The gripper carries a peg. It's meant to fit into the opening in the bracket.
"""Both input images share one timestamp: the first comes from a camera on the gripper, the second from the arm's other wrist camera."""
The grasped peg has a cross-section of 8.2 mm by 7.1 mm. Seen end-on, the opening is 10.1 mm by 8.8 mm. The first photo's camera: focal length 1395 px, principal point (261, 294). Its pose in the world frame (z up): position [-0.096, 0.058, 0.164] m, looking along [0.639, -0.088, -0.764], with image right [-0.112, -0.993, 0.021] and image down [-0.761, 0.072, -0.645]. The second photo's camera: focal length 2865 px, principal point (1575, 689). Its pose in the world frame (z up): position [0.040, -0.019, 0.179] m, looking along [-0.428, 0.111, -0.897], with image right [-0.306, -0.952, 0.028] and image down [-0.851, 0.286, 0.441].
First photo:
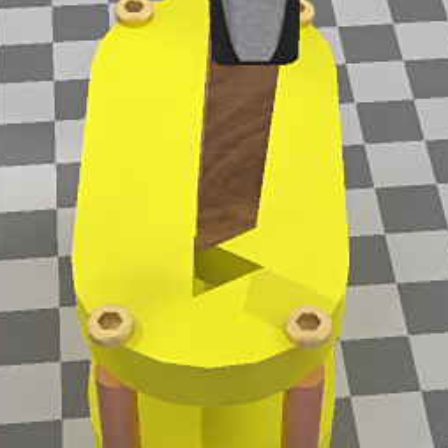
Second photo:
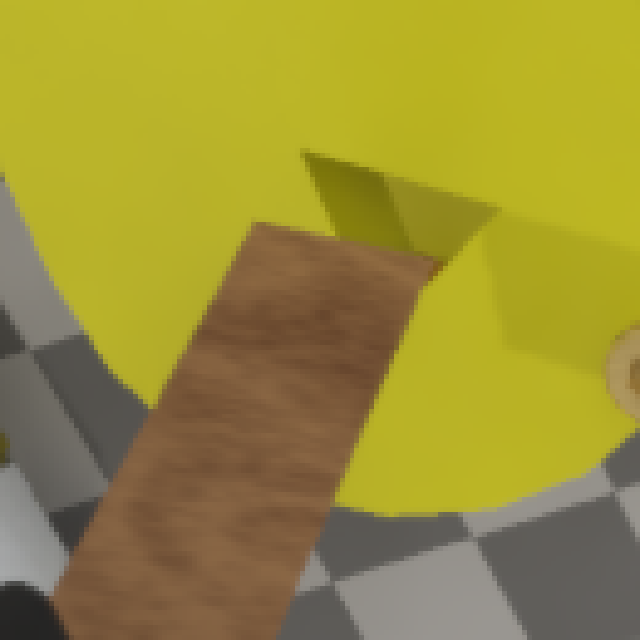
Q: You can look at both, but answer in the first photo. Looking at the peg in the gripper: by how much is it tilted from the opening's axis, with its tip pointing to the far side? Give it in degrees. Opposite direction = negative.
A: 11

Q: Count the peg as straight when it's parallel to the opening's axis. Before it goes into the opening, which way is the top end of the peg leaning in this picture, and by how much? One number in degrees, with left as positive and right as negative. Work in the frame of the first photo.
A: -3°
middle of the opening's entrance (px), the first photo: (216, 266)
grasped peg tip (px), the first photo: (215, 227)
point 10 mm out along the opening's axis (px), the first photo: (216, 210)
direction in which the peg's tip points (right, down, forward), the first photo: [-0.08, 0.49, 0.87]
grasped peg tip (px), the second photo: (342, 279)
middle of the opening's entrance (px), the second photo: (393, 231)
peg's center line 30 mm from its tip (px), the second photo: (177, 629)
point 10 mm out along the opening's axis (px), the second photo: (321, 293)
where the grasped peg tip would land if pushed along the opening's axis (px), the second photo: (393, 235)
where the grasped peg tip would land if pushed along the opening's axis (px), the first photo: (216, 267)

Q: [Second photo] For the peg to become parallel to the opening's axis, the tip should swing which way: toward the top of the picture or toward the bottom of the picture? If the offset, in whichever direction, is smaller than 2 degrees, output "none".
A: down

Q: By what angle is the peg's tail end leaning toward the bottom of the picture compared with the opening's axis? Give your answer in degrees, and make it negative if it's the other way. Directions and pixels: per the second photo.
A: 10

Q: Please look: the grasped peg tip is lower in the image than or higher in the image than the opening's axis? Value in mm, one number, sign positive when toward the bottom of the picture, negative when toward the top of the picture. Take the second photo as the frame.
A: 0.2
